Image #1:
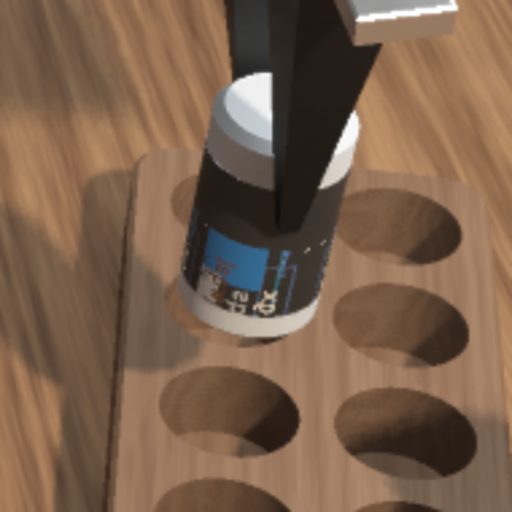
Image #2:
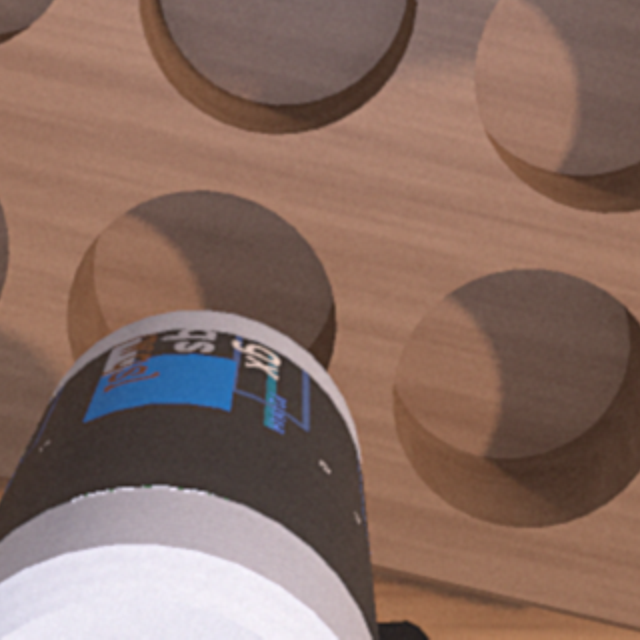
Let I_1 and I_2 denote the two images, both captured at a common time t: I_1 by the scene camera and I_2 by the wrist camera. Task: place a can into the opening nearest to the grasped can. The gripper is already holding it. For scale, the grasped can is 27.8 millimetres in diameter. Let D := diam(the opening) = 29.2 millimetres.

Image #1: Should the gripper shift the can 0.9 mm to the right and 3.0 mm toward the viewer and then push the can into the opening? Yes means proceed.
No. That move goes the wrong way. Move the can 0.9 mm to the right and 3.0 mm away from the viewer. Then push it straight in.
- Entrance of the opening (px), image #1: x=229, y=411
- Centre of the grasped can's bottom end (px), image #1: x=245, y=300
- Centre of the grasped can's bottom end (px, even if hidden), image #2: x=199, y=460
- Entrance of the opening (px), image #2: x=201, y=322
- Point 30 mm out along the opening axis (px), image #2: x=171, y=432
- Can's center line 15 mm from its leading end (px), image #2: x=185, y=537
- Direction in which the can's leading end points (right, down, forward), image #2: [0.02, -0.11, 0.99]
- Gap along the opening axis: 31.5 mm
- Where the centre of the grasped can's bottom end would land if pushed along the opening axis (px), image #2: x=225, y=338
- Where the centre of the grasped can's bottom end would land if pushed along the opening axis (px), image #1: x=223, y=419
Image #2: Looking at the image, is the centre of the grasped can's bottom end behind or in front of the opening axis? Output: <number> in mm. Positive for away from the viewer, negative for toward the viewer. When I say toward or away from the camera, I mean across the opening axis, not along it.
+1.1
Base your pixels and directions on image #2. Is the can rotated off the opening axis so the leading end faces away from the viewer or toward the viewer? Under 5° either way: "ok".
ok
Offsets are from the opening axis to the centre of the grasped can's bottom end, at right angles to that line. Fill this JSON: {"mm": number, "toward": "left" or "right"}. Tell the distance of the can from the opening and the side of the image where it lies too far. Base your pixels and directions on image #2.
{"mm": 2.9, "toward": "right"}
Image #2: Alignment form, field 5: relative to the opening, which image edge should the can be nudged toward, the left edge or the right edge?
Left edge
